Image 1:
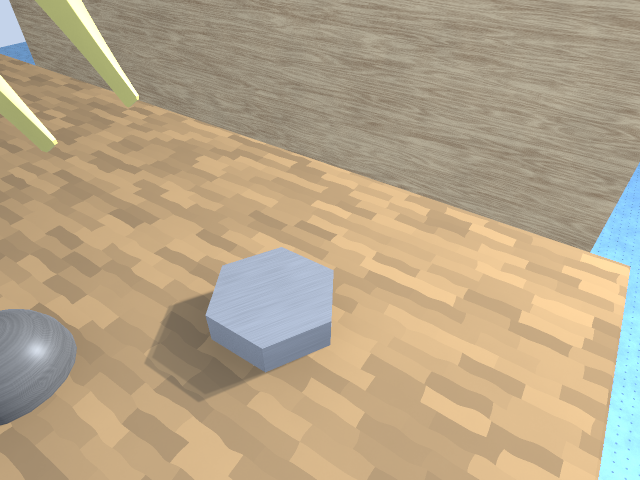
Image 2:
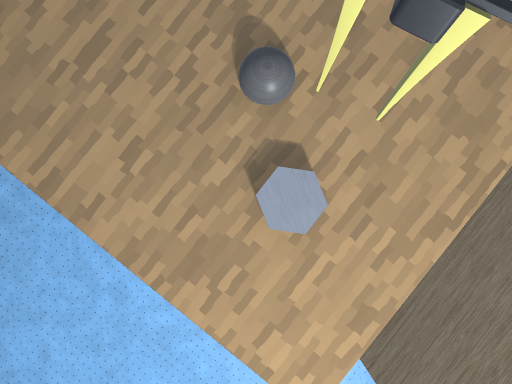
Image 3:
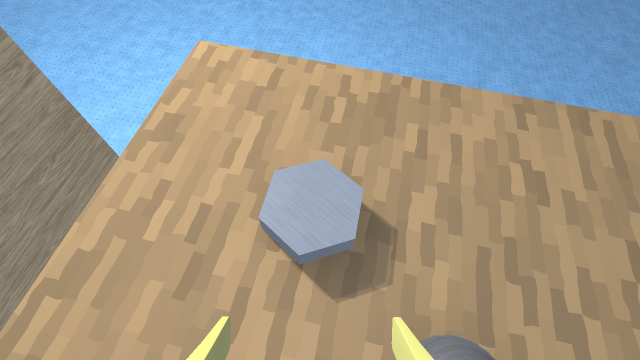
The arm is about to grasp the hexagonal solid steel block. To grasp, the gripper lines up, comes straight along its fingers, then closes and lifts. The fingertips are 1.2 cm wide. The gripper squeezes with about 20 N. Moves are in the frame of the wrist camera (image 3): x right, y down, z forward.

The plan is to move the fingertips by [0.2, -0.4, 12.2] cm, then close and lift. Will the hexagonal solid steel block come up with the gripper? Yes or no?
No

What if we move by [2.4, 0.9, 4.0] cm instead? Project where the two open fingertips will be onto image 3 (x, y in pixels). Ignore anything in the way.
[304, 310] and [423, 311]

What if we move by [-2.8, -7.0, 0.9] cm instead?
[165, 137] and [315, 140]

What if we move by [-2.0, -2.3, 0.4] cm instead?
[180, 263] and [336, 265]

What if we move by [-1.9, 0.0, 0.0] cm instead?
[177, 330] and [339, 331]

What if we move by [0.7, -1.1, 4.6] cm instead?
[271, 265] and [385, 266]
